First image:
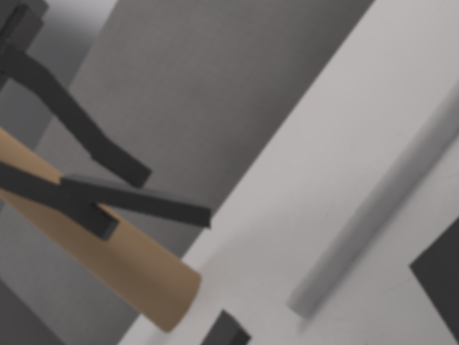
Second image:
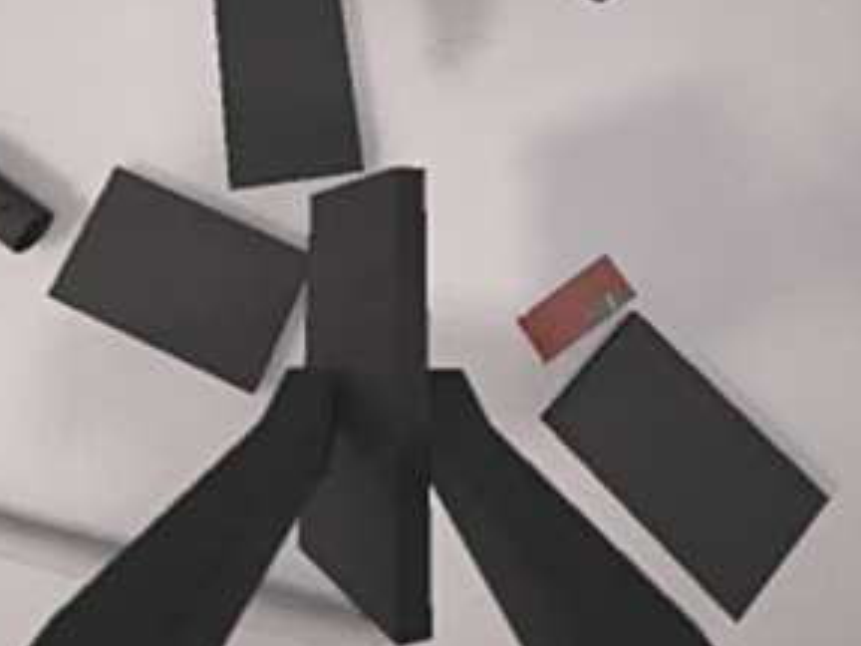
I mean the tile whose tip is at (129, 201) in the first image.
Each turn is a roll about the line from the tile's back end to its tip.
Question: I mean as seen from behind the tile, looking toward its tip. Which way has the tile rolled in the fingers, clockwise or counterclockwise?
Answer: Clockwise
